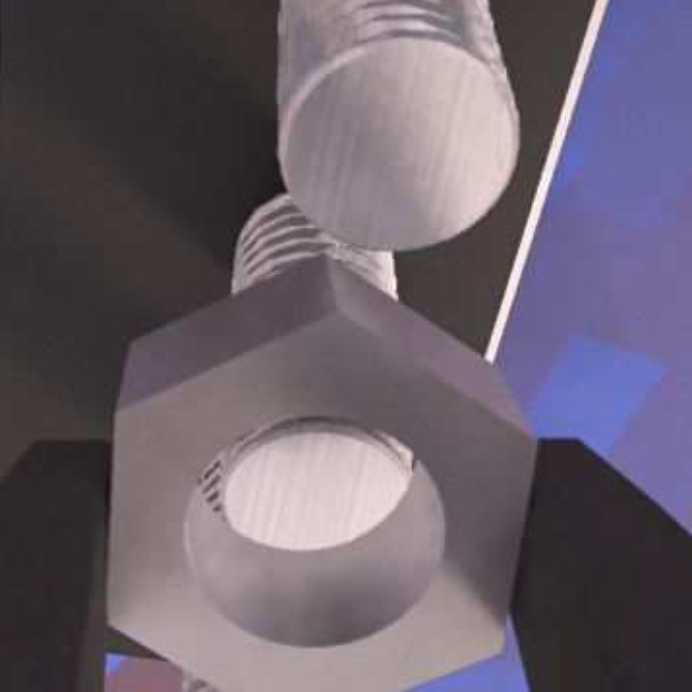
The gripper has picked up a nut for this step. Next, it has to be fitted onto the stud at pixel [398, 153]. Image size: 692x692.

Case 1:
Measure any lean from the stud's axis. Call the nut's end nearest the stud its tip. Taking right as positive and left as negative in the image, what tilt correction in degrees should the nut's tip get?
4°

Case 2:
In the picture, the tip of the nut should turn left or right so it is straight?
right

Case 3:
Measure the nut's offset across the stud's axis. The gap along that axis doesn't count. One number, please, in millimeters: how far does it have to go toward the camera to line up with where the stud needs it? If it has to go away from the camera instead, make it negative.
+30.8 mm

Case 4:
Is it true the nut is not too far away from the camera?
No

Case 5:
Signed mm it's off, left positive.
11.1 mm

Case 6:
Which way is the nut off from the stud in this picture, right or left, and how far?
Left, 11.1 mm

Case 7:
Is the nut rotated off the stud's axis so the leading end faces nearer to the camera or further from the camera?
Further

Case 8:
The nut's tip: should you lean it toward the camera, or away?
toward
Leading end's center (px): (303, 449)
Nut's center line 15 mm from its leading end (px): (310, 510)
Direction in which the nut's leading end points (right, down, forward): [0.06, -0.37, 0.93]
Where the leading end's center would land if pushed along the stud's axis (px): (303, 408)
